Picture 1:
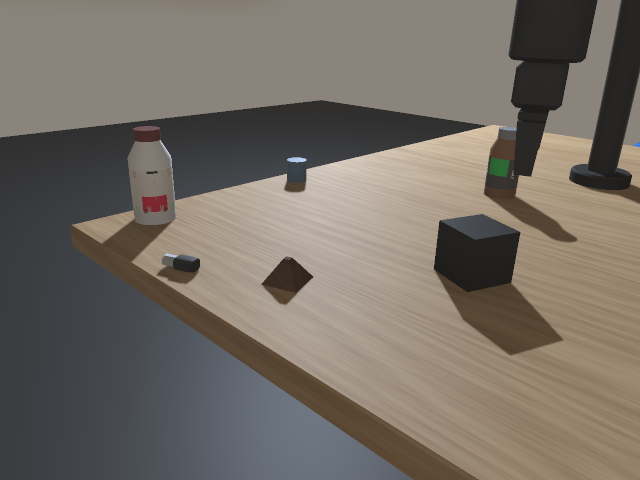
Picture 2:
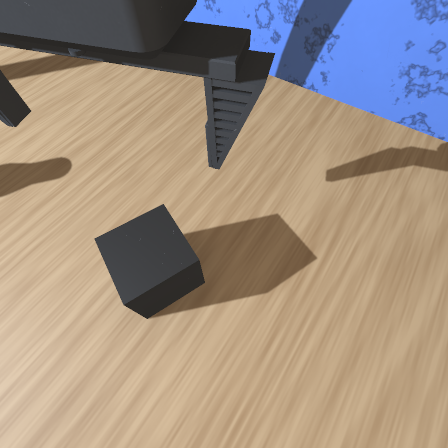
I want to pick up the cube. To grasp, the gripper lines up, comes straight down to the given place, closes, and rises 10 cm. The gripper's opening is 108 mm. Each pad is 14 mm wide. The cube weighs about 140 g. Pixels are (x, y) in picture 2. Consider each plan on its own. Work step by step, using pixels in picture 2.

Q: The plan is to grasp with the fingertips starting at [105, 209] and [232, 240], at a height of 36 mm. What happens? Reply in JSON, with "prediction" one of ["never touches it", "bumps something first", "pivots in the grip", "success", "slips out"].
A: Way in: clear.
The fingers overlap it by 17 mm from their tips.
They meet a corner or a slope.
That's too steep for friction to hold.
Answer: {"prediction": "slips out"}

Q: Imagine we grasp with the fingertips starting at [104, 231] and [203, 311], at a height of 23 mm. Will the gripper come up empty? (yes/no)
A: Way in: clear.
The fingers overlap it by 30 mm from their tips.
Width at the pads: 61 mm
Once gripped, the pads press on it about 20° from head-on.
Weight: about 140 g
Center of mass: [155, 262], 6 mm horizontally from the middle of where it's gripped
The pads can hold that.
Answer: no

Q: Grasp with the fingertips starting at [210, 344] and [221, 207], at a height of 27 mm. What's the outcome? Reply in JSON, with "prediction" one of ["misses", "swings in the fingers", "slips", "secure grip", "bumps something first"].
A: Way in: clear.
Between the pads: nothing. They close 3 mm to the side of it.
Answer: {"prediction": "misses"}

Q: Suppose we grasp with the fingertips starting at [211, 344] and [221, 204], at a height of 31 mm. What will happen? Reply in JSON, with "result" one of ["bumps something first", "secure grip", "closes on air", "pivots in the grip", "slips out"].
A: Way in: clear.
Between the pads: nothing. They close 4 mm to the side of it.
Answer: {"result": "closes on air"}

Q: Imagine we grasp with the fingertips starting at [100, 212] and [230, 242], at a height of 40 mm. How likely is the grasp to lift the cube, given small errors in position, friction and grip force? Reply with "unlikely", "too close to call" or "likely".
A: Way in: clear.
The fingers overlap it by 14 mm from their tips.
They meet a corner or a slope.
That's too steep for friction to hold.
Answer: unlikely
